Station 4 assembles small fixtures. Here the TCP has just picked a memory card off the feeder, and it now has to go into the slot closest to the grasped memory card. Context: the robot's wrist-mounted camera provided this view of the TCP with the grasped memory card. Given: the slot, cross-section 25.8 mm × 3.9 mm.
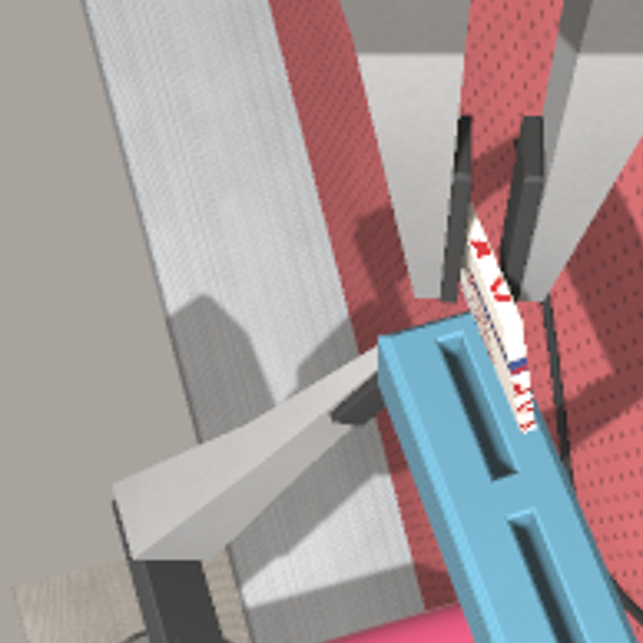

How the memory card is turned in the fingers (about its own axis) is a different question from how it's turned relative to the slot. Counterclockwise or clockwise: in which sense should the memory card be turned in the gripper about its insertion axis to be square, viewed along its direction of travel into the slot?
Clockwise
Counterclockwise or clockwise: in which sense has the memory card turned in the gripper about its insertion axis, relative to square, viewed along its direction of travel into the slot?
Counterclockwise
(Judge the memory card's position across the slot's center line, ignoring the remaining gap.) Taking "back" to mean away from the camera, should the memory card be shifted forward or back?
back
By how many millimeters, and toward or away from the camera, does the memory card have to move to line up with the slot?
2 mm away from the camera.
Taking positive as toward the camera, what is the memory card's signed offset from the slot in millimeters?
+2 mm
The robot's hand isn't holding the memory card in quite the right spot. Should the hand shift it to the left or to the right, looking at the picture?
It should shift it to the left.
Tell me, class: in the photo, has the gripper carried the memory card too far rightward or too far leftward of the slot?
It has carried it too far rightward.
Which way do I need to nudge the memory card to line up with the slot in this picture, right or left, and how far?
Left, 2 mm
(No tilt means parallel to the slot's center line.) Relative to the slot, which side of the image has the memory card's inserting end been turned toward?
Right
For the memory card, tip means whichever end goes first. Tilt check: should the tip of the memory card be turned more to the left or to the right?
left
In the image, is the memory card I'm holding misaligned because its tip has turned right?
Yes
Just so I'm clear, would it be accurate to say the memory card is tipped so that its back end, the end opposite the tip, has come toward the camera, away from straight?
Yes
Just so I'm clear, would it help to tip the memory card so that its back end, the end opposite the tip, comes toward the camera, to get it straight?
No
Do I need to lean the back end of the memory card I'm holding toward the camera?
No.
